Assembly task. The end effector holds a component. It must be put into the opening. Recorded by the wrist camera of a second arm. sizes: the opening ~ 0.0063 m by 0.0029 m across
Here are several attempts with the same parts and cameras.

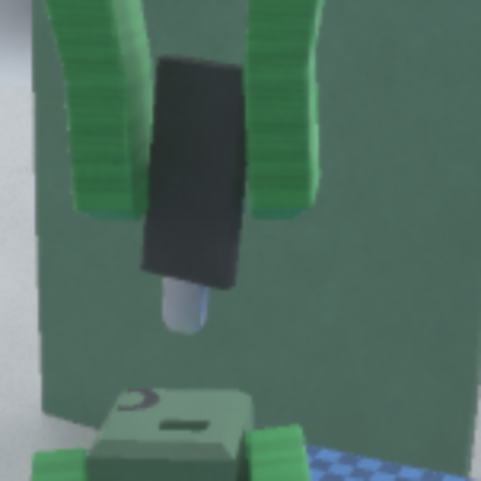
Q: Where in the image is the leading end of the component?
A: [182, 330]

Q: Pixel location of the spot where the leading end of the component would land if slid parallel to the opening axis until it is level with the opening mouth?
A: [187, 413]

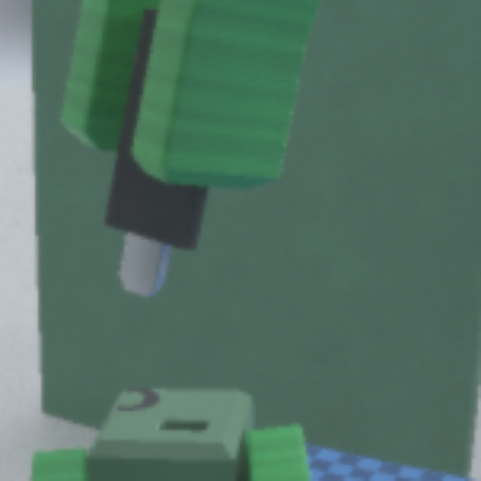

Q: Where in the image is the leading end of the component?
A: [138, 292]

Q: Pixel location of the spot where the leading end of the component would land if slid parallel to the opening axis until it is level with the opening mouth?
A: [148, 424]

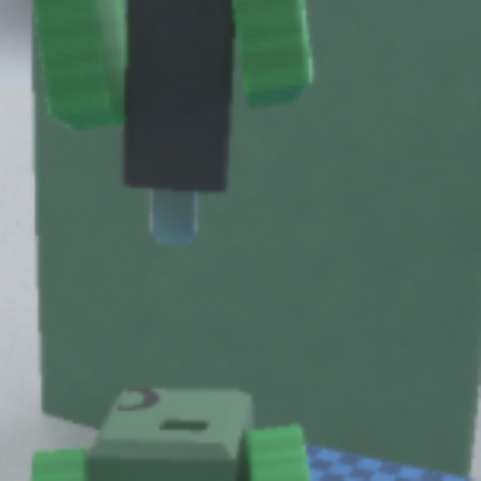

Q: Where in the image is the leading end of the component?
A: [172, 242]

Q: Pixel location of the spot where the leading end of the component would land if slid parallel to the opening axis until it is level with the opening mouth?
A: [183, 424]

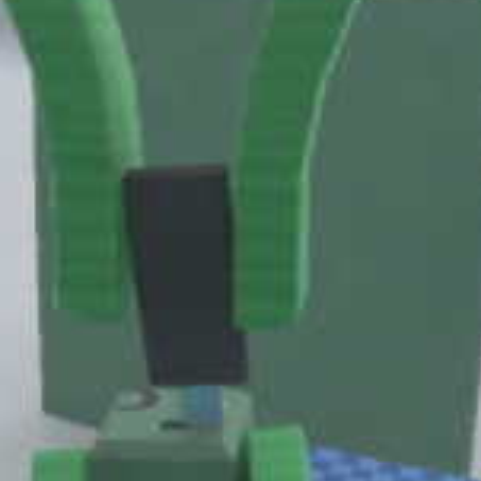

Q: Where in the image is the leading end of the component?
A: [206, 429]

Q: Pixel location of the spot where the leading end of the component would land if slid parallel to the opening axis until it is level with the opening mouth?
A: [206, 431]

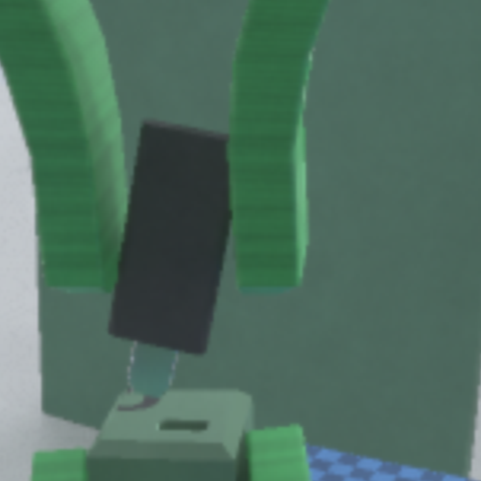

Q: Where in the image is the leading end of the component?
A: [147, 393]

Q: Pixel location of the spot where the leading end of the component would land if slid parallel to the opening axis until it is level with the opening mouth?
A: [150, 425]

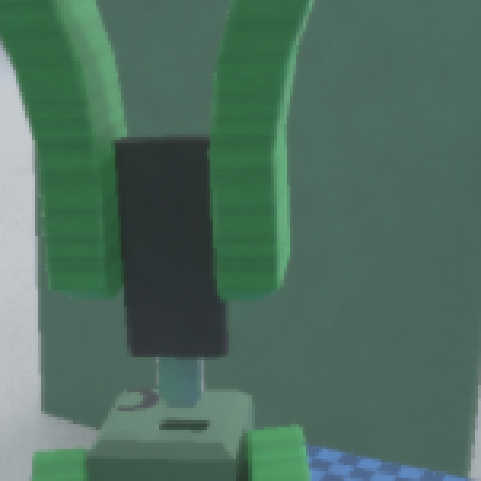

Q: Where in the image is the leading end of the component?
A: [182, 405]

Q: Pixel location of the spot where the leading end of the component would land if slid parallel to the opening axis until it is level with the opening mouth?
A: [183, 425]

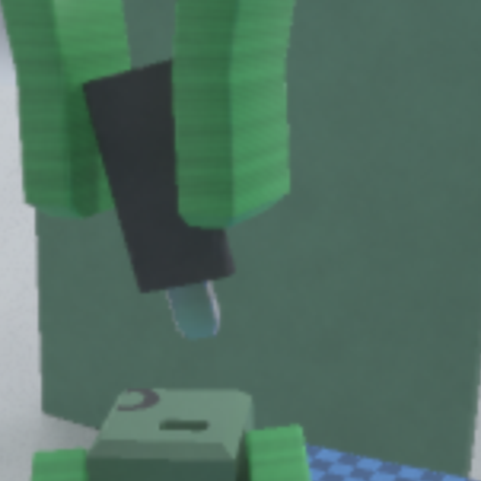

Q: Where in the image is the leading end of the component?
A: [202, 335]

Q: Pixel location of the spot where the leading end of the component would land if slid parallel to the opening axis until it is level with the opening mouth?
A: [207, 419]

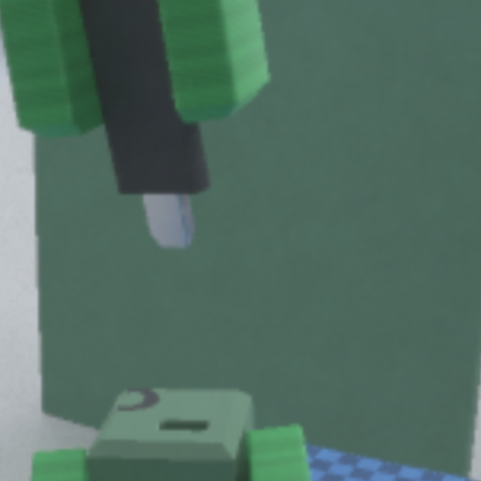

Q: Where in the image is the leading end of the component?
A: [175, 245]

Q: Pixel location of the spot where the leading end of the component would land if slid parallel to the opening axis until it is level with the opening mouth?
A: [186, 418]
